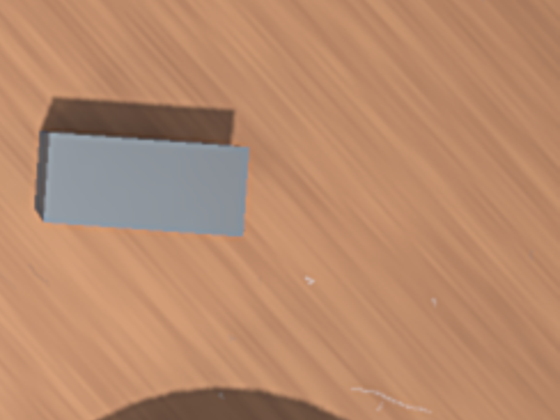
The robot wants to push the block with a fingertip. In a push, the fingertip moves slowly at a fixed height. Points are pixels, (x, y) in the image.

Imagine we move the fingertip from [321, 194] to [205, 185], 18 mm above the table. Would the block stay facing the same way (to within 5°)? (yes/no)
yes

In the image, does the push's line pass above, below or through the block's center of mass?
Through it

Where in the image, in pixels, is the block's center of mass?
[134, 180]

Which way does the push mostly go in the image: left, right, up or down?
left
